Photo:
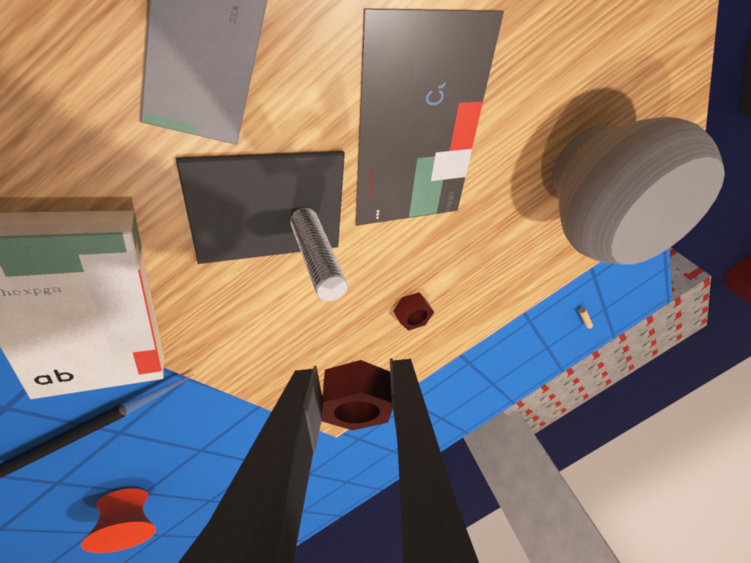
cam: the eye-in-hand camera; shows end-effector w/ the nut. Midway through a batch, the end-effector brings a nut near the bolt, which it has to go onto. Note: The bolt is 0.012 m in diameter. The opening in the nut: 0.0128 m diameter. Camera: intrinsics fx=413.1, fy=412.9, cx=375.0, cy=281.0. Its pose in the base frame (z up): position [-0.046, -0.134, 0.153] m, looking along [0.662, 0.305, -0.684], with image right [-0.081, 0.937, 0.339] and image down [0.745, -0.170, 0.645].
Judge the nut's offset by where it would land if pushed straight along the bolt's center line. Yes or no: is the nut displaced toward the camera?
No

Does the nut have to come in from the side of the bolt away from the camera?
Yes

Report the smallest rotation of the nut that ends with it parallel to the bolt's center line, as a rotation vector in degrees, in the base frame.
[-17, -4, 0]

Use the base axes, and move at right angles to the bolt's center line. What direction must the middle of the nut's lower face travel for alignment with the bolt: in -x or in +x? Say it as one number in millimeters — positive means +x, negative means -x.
-2.1

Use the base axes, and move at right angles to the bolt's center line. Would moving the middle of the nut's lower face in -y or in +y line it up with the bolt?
+y

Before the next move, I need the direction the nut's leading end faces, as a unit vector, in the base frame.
[-0.07, 0.29, -0.95]

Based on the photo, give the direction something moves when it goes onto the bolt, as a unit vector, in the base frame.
[0.00, 0.00, -1.00]

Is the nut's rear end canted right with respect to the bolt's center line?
No

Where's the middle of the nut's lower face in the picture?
(356, 380)

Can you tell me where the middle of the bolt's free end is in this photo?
(332, 289)

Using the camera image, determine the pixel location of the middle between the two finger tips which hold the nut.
(356, 383)

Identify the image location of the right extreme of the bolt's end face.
(347, 283)

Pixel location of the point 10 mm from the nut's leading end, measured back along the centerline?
(357, 412)

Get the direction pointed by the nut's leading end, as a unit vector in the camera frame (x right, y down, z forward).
[-0.05, -0.71, 0.70]

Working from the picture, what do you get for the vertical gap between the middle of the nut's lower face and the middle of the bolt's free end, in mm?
37.1 mm

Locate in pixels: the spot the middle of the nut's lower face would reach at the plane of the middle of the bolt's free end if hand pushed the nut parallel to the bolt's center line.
(324, 295)

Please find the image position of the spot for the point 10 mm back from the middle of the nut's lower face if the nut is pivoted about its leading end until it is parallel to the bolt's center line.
(367, 409)

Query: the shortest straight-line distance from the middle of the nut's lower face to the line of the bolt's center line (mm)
3.7 mm

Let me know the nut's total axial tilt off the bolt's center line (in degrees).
17°
